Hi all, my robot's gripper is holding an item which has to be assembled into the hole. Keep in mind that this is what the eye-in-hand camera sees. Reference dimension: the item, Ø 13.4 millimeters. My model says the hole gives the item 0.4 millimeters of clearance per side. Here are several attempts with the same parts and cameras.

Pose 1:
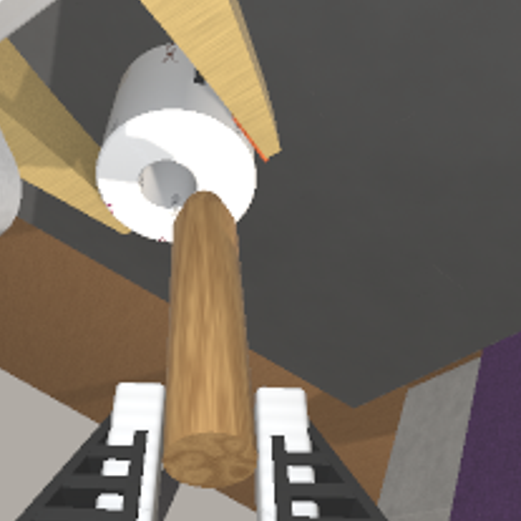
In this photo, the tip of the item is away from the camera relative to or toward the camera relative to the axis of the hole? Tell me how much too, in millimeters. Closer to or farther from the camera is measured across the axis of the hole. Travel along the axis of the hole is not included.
6.3 mm toward
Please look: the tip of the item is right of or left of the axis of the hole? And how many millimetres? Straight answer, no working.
8.8 mm right
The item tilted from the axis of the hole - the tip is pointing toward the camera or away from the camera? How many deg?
2° away

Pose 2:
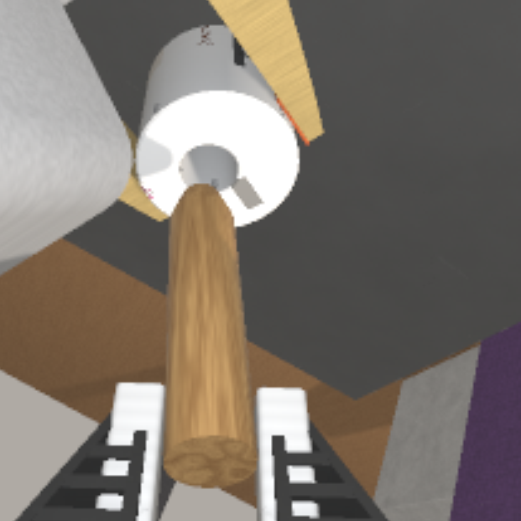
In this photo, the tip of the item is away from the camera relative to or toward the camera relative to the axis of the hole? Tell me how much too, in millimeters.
2.8 mm toward
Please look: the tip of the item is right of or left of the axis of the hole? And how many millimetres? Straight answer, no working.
1.7 mm left
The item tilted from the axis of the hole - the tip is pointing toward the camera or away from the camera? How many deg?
0°

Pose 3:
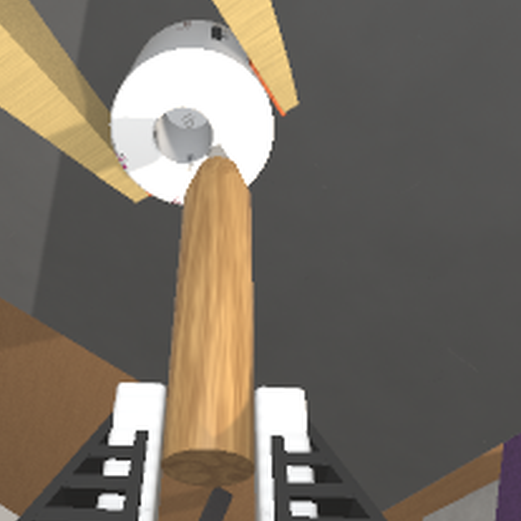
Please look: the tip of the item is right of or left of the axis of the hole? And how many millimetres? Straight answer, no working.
8.6 mm right
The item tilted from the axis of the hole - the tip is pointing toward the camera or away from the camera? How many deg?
20° toward

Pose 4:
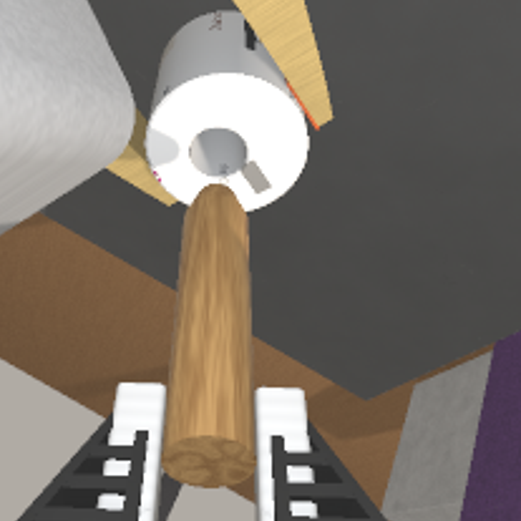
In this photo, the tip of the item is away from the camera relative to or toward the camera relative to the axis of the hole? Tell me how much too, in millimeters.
0.0 mm
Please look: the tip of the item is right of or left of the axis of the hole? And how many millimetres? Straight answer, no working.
0.0 mm
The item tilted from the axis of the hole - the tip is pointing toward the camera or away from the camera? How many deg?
0°

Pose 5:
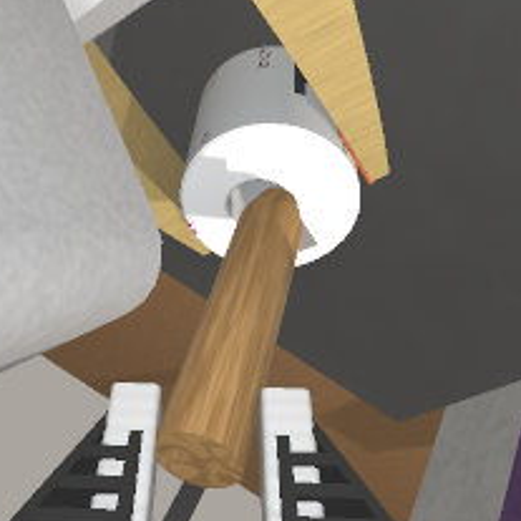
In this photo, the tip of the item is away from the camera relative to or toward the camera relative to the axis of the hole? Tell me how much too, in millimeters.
2.0 mm toward
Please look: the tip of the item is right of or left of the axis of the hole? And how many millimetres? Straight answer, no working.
4.0 mm right
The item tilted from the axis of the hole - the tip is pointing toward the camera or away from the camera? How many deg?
0°

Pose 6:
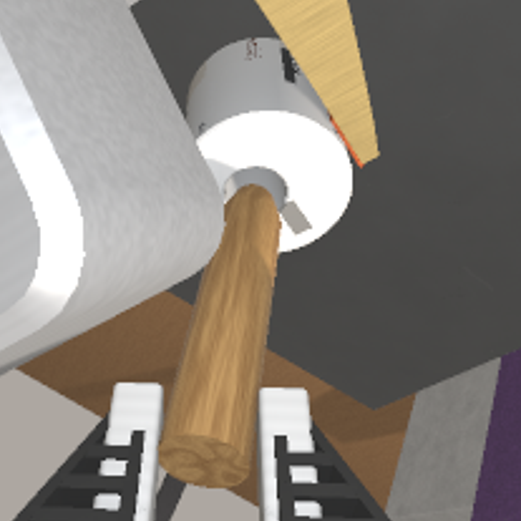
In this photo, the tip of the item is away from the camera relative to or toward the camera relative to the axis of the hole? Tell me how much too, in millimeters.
2.2 mm toward
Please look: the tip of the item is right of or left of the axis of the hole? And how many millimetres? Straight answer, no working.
0.5 mm left

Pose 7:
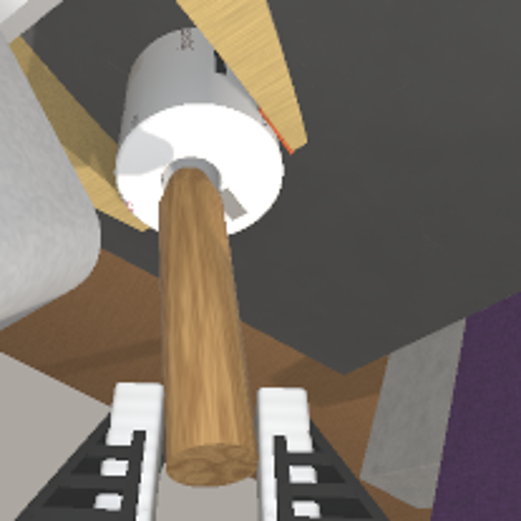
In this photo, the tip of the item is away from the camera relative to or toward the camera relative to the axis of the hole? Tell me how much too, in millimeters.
8.1 mm toward
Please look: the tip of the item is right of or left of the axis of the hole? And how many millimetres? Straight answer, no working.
0.4 mm left
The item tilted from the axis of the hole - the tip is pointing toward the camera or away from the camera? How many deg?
3° toward

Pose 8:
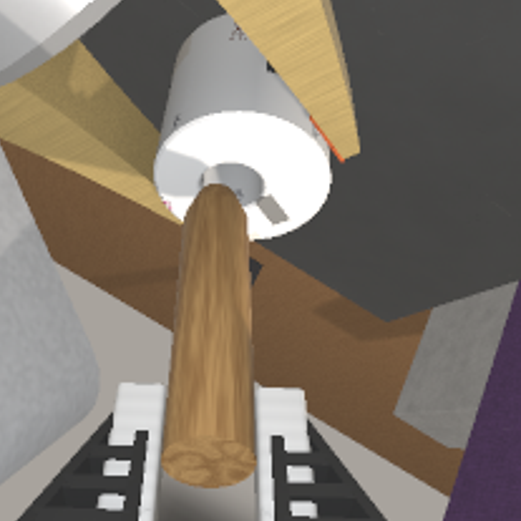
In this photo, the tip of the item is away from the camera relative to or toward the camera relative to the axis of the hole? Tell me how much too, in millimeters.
0.1 mm toward
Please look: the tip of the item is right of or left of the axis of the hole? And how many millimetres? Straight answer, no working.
3.1 mm left
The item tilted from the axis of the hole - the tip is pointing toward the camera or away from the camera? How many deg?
10° away
